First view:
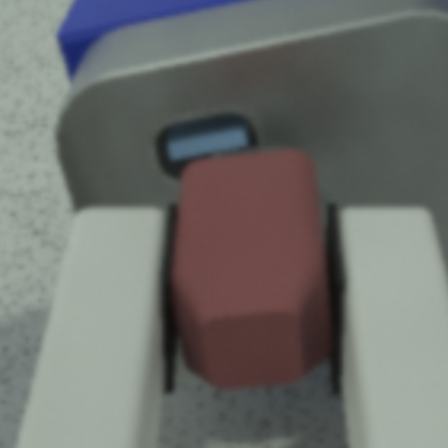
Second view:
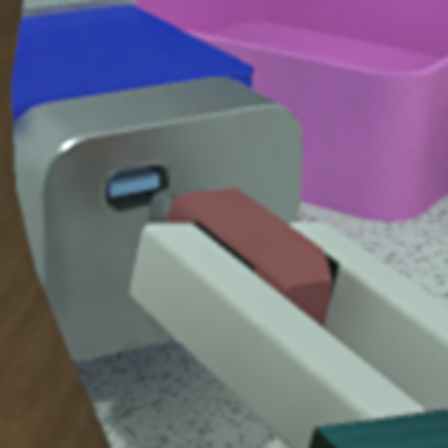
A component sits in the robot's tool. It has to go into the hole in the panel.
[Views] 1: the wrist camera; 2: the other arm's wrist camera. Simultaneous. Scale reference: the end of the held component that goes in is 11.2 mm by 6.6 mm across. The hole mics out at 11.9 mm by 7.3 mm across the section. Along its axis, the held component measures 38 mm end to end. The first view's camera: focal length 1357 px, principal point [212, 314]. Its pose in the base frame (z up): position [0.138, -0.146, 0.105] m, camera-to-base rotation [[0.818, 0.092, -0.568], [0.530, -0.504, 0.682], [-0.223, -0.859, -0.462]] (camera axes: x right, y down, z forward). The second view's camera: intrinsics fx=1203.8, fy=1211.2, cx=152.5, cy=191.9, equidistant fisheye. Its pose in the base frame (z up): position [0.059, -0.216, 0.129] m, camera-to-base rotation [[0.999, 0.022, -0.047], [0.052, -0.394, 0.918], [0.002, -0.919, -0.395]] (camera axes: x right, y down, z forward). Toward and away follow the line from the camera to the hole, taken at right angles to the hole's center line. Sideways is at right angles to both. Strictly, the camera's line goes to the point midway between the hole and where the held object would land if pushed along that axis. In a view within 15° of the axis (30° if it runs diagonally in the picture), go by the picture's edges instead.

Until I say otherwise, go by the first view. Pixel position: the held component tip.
[252, 174]
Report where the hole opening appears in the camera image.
[206, 147]
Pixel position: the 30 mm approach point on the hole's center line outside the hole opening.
[188, 265]
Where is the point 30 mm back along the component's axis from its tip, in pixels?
[252, 308]
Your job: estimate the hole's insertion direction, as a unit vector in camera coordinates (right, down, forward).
[0.05, -0.48, 0.87]
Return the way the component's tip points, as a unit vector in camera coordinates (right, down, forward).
[0.02, -0.50, 0.86]
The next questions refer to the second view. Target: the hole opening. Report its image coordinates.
[137, 187]
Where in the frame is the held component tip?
[178, 205]
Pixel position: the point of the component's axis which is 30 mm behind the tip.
[276, 283]
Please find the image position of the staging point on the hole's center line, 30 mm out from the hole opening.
[226, 259]
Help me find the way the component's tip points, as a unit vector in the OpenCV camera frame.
[-0.47, -0.37, 0.80]
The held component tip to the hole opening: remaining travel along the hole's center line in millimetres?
5.1 mm
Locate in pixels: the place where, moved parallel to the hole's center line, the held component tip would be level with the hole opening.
[163, 194]
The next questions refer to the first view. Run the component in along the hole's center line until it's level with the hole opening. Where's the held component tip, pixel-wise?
[253, 156]
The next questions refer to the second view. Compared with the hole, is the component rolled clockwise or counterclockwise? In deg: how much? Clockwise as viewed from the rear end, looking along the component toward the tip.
Clockwise, 5.4°
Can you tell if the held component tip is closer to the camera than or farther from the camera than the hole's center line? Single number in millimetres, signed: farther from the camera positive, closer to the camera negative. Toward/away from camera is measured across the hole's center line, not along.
+5.2
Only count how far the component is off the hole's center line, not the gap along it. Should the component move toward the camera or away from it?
toward
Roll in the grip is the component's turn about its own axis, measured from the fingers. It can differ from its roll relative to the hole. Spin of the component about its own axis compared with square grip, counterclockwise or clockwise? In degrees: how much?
Counterclockwise, 6.6°
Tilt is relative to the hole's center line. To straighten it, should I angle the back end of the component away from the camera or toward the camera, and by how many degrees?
Toward the camera, 2.0 degrees
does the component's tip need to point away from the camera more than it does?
yes
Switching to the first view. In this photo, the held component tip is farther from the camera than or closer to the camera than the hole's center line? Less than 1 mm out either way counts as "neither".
neither
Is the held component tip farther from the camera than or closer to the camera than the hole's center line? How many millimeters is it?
Farther, 0.5 mm
